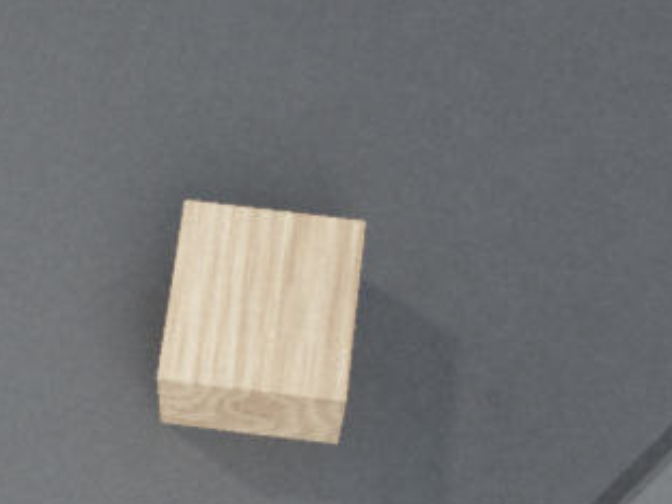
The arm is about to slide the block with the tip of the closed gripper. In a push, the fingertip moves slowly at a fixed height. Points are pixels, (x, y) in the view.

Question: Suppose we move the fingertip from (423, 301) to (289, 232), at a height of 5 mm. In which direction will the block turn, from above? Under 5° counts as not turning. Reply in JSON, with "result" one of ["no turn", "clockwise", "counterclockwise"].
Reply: {"result": "counterclockwise"}
